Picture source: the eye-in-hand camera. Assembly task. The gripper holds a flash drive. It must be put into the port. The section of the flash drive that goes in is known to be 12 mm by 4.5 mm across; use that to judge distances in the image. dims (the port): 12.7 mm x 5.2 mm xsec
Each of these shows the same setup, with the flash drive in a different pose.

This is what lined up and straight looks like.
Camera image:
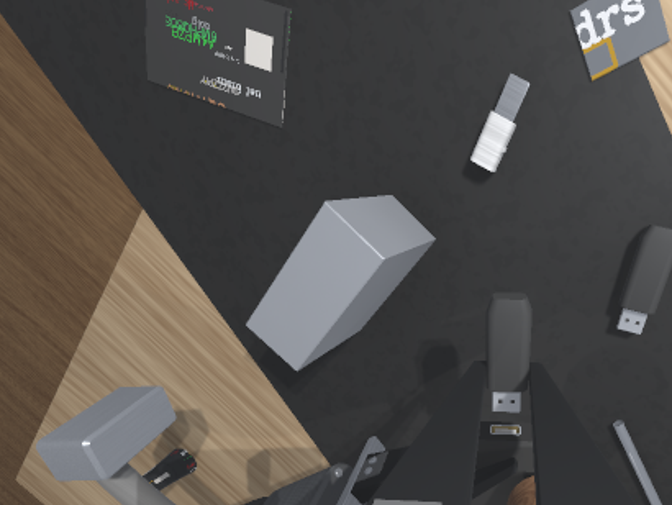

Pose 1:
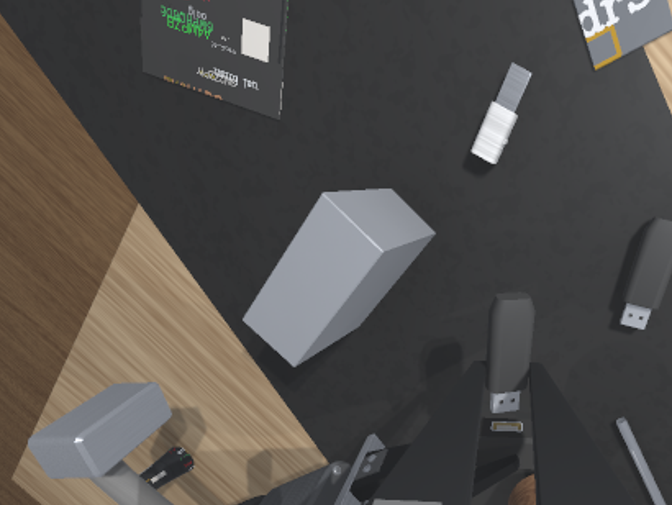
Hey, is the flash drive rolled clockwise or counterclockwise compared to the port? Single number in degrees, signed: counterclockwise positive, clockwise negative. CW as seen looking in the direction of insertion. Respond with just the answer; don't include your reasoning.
20

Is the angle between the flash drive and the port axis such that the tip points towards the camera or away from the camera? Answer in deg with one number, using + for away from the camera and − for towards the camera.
0

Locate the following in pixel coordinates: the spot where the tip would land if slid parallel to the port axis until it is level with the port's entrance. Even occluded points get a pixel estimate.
[503, 423]

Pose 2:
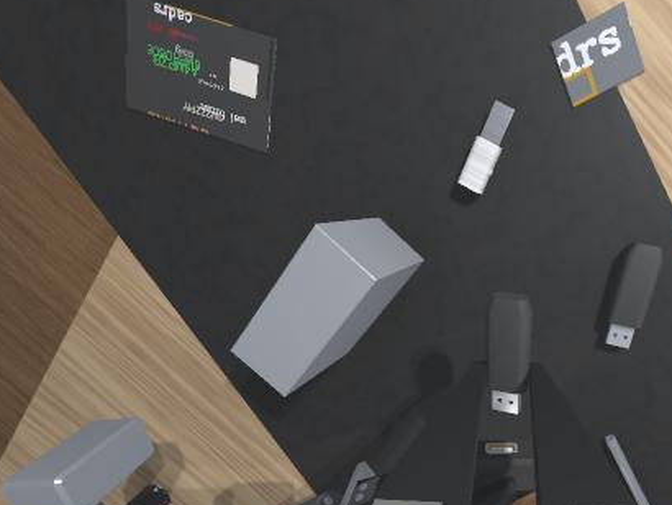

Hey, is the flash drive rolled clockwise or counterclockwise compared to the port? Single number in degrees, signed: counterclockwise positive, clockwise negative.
-19

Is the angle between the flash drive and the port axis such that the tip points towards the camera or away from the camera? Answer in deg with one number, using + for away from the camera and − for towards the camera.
3

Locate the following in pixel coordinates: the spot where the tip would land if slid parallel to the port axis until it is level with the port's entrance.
[505, 443]

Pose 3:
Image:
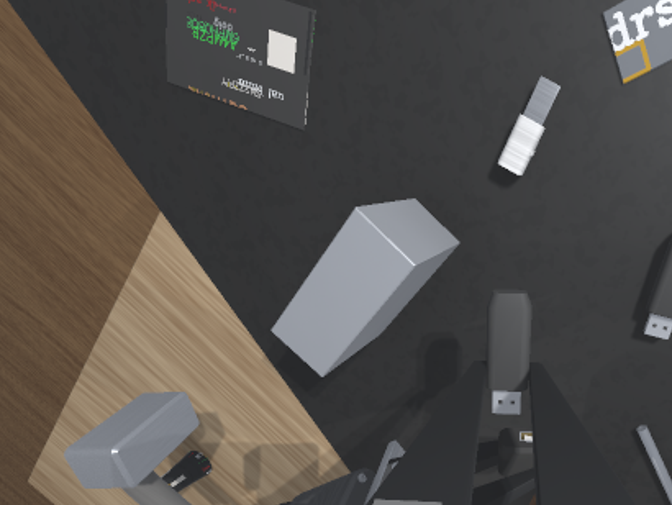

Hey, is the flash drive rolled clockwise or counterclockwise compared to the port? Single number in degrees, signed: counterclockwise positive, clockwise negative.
0

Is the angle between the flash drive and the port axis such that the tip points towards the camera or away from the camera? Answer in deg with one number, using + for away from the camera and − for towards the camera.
-9

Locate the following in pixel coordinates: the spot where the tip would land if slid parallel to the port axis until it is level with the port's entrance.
[505, 437]

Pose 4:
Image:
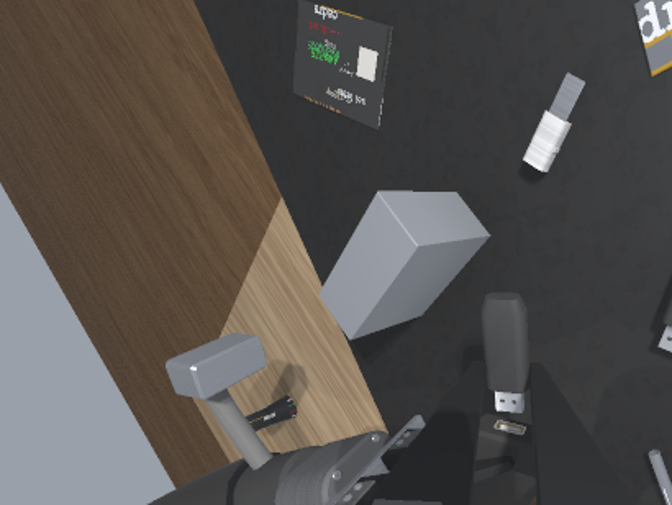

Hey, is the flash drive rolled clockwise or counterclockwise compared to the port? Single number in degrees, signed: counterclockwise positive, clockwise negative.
5

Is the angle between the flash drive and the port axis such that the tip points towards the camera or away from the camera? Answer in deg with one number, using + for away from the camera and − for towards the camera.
1

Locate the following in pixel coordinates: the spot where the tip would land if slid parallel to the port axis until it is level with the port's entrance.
[509, 427]

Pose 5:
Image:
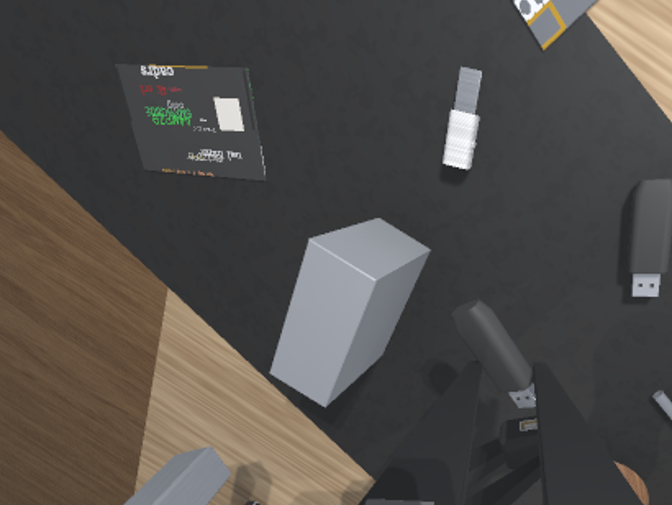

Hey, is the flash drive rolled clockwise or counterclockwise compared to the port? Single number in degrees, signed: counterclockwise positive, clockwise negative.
-30

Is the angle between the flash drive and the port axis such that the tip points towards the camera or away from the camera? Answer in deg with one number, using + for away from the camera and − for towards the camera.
-2

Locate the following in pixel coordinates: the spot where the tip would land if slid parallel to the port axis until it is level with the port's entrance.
[534, 419]

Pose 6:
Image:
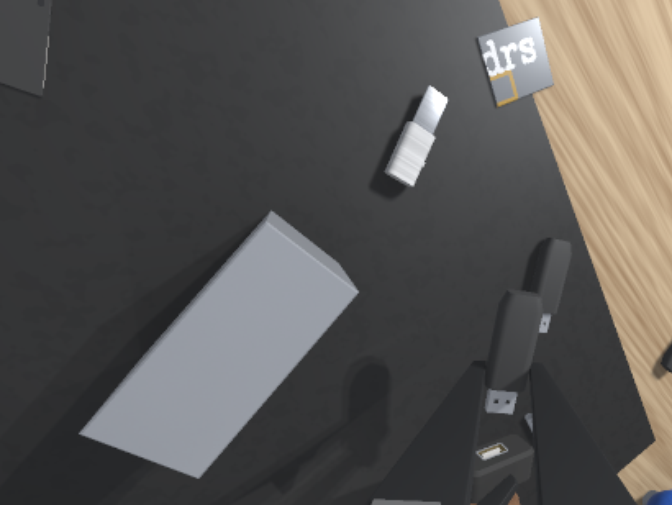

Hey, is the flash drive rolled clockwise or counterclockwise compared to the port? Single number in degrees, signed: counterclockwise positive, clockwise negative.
-26

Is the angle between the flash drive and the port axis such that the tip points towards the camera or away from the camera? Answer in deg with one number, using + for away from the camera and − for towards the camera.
-4

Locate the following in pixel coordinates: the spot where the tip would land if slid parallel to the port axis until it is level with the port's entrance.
[494, 445]

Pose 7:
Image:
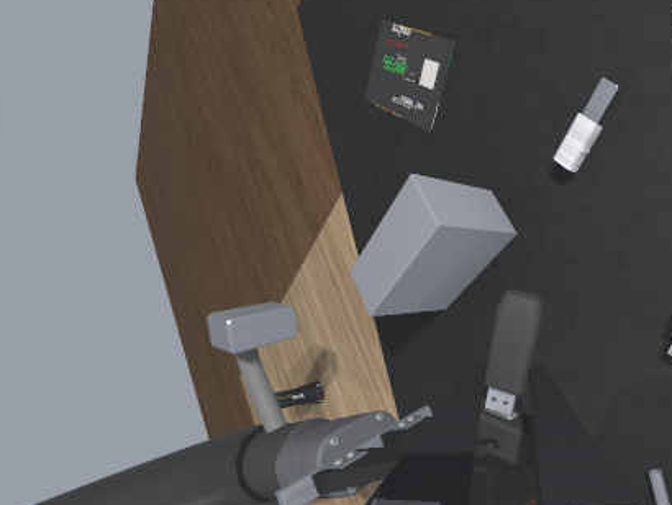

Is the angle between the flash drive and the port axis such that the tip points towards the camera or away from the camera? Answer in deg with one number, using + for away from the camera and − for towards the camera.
2

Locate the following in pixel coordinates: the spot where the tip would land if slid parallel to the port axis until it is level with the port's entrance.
[498, 413]
